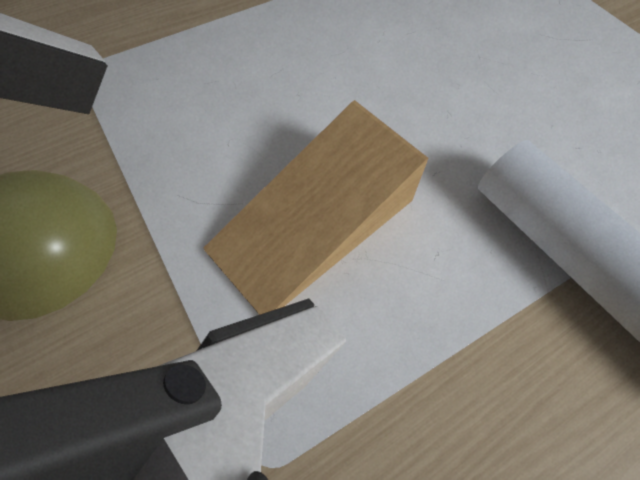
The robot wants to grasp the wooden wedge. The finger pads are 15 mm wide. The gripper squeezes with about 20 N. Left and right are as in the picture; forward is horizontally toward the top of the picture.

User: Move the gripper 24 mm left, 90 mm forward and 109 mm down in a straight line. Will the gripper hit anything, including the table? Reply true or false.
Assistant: true
